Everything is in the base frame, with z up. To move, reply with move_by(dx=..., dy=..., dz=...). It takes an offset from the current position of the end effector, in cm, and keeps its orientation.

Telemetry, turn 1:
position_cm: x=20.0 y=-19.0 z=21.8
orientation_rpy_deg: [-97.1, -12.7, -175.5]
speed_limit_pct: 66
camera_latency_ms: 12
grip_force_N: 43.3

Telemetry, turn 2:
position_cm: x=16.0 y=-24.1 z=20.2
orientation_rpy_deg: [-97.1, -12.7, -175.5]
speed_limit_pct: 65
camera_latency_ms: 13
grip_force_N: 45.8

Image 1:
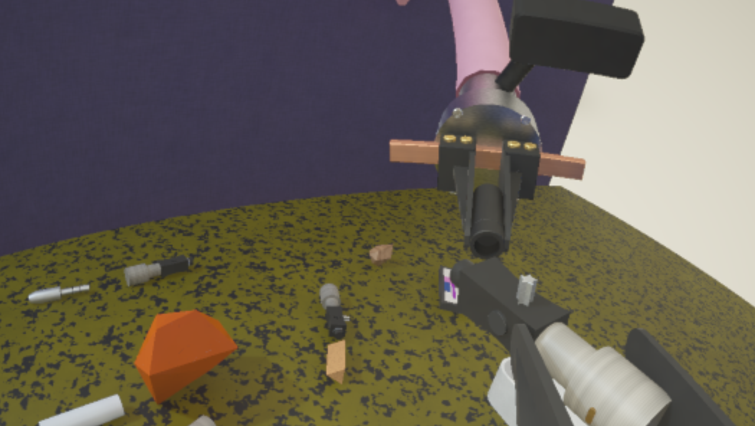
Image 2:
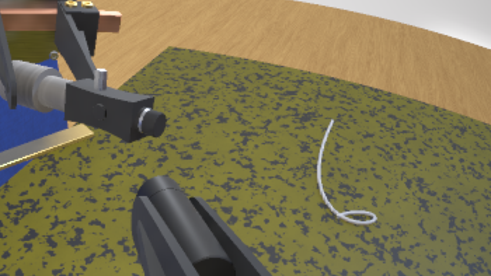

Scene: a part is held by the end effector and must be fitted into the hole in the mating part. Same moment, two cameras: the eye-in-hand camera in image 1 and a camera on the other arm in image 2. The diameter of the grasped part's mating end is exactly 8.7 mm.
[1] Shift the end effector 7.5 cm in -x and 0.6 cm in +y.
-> move_by(dx=-7.5, dy=0.6, dz=0.0)
